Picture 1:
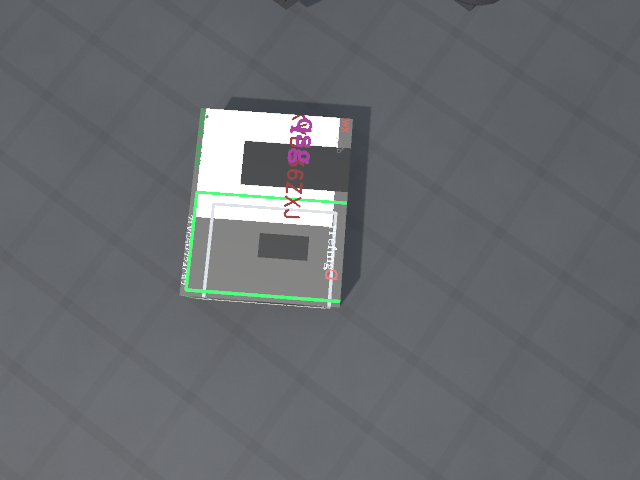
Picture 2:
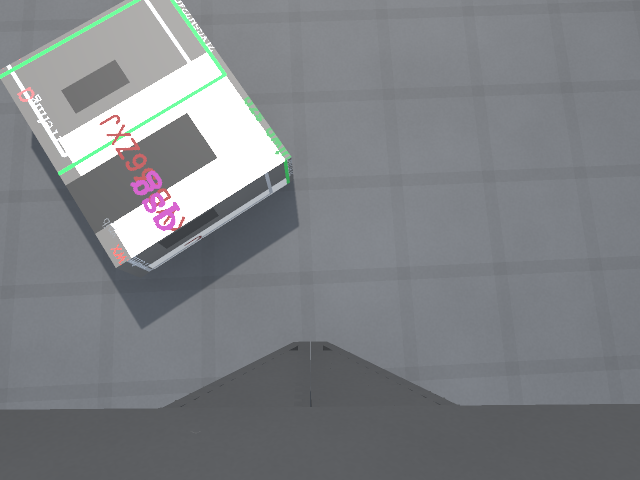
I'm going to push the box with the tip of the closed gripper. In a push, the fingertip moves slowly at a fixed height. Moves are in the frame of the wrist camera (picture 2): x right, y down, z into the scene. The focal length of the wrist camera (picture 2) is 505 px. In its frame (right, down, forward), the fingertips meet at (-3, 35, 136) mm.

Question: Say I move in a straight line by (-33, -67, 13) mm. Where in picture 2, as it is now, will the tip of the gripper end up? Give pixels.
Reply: (200, 130)

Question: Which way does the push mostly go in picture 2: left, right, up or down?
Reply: up

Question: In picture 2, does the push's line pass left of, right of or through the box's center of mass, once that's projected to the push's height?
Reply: Right of it

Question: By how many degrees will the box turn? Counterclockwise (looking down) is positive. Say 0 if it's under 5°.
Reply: 16
